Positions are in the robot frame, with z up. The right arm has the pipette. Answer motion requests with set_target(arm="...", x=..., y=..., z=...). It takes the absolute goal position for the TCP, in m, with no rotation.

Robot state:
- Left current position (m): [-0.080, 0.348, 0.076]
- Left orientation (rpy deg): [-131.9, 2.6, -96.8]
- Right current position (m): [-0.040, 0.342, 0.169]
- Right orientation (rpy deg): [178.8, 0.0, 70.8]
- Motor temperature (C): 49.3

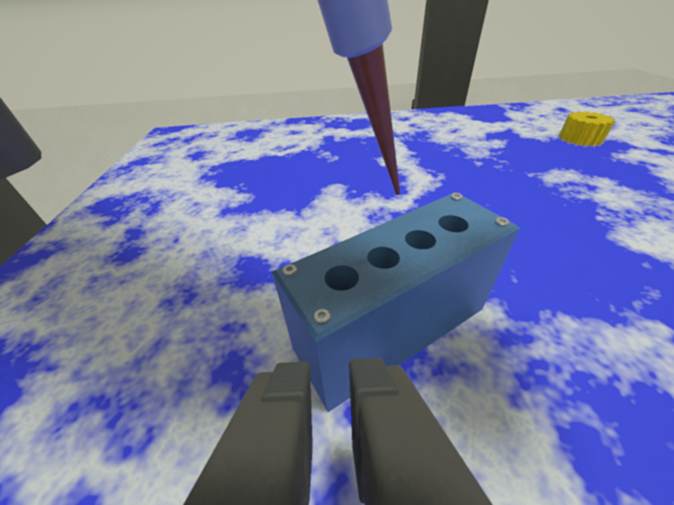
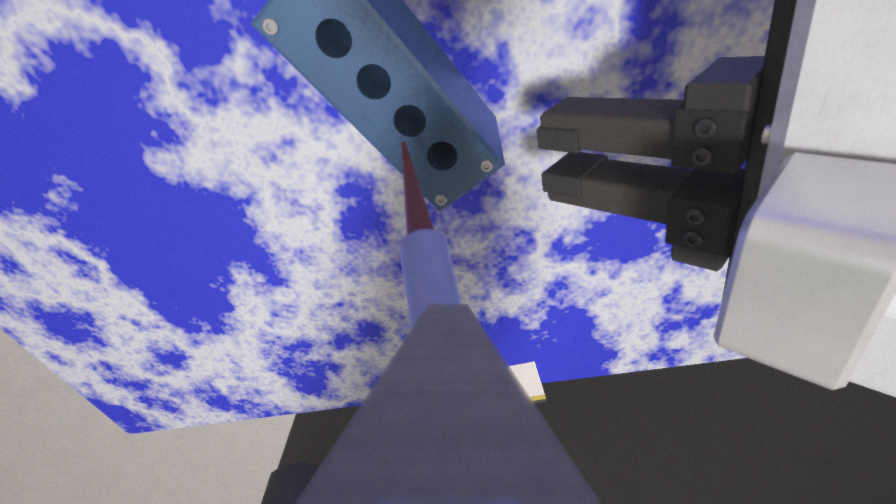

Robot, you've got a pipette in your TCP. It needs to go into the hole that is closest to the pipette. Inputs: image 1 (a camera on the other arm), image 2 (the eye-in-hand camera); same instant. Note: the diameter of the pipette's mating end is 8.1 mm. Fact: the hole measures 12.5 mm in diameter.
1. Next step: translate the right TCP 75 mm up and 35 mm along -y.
set_target(arm="right", x=-0.040, y=0.307, z=0.244)
